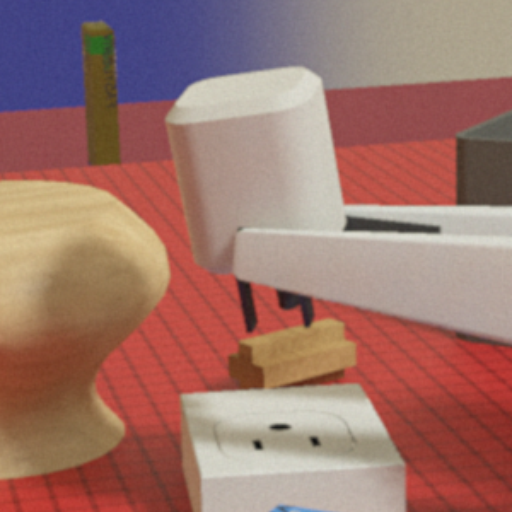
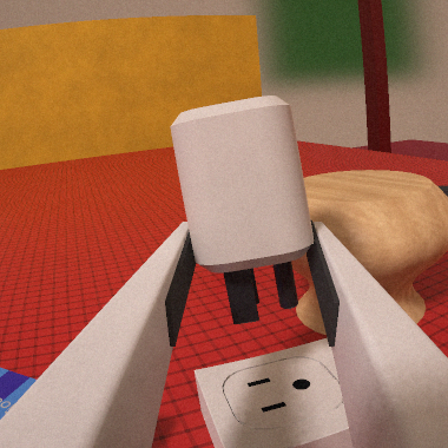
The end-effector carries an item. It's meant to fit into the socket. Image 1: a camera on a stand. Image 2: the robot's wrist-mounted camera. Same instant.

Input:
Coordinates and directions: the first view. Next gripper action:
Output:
Tilt the item's upper end 9° right and 4° away from the camera, pivoting on its leading end. Twist it 18° counterclockwise, as seen from its upper end. Shift the item 1.1 mm left and 3.1 mm away from the camera. Then push it straight in.
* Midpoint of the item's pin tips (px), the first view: (285, 317)
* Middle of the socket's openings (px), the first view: (283, 435)
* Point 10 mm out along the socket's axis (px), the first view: (282, 392)
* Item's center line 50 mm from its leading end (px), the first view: (243, 96)
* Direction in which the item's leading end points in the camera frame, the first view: [0.19, 0.93, 0.31]
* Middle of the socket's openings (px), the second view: (282, 389)
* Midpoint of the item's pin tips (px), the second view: (267, 310)
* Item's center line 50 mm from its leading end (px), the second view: (232, 117)
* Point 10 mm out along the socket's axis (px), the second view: (281, 362)
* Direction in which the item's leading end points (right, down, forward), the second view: [0.18, 0.98, 0.02]
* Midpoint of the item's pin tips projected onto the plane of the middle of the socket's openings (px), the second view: (273, 393)
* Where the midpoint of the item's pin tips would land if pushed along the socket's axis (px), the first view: (288, 440)
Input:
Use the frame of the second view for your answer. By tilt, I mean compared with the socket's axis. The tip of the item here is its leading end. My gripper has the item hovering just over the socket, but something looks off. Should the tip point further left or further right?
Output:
Further left.
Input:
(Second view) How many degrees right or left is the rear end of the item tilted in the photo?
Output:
6° left.
